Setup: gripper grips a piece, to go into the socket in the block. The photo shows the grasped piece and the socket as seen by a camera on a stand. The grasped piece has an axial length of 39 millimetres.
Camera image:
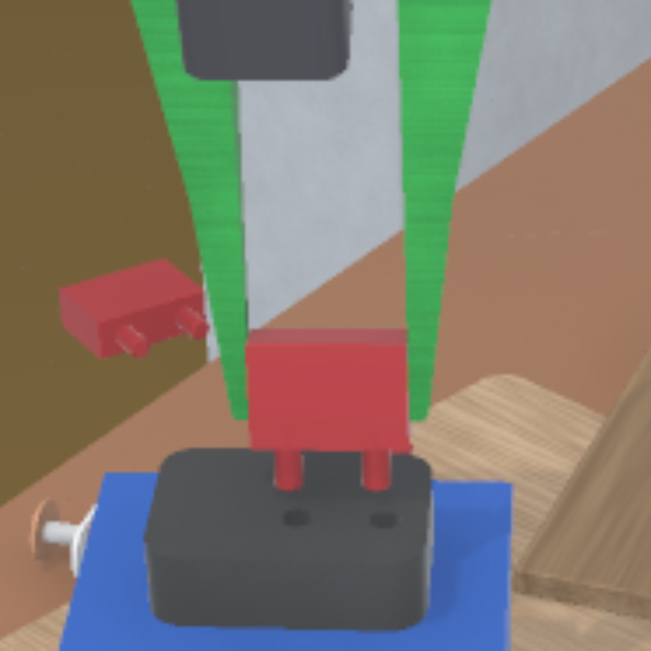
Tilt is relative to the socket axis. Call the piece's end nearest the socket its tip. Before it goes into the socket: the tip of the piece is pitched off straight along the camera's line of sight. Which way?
Toward the lens

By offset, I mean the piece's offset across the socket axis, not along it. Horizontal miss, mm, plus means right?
-1.5 mm

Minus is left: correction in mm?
1.5 mm

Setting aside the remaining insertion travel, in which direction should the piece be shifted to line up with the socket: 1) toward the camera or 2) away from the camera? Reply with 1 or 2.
1

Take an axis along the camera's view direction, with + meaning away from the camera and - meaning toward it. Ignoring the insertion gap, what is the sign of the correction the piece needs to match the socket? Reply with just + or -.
-

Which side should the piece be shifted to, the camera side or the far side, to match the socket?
The camera side, 10.0 mm.
